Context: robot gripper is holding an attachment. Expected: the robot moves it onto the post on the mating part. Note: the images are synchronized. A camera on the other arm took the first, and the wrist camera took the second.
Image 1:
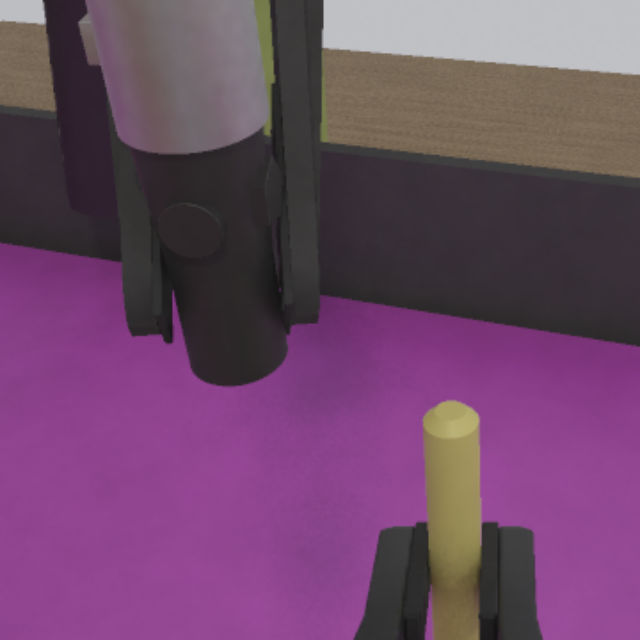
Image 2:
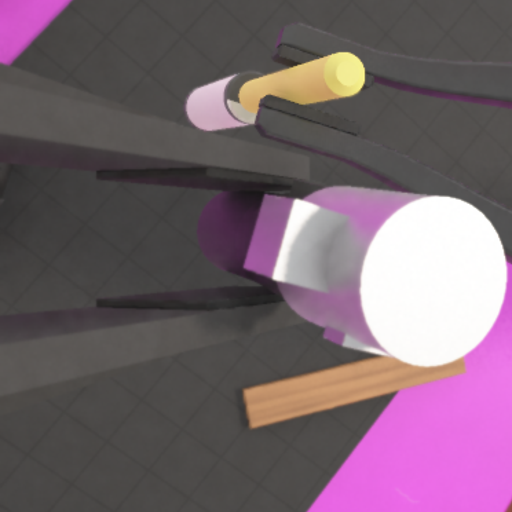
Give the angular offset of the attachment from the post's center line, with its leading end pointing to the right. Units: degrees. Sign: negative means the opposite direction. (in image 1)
1.1

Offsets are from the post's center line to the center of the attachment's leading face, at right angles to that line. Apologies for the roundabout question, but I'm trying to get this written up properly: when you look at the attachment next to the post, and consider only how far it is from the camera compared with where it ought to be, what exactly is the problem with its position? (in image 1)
It's too far from the camera

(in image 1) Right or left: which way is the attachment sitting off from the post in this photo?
left

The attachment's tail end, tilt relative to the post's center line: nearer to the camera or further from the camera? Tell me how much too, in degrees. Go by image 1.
Nearer, 5.9 deg
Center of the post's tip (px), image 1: [450, 410]
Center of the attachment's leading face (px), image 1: [239, 355]
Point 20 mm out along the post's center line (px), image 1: [445, 269]
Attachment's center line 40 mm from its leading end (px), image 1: [186, 78]
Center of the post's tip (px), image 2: [348, 73]
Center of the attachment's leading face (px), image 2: [237, 230]
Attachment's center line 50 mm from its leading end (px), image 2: [402, 273]
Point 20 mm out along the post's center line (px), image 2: [399, 60]
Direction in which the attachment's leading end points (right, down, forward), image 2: [-0.53, -0.10, 0.84]
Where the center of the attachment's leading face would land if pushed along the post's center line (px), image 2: [236, 229]
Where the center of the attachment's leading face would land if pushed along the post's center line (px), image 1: [240, 361]

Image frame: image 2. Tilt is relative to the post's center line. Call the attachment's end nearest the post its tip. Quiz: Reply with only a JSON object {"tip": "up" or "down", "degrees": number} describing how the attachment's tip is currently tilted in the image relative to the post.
{"tip": "up", "degrees": 1.9}

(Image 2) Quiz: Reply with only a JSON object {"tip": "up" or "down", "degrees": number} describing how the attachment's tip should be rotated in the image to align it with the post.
{"tip": "down", "degrees": 1.9}
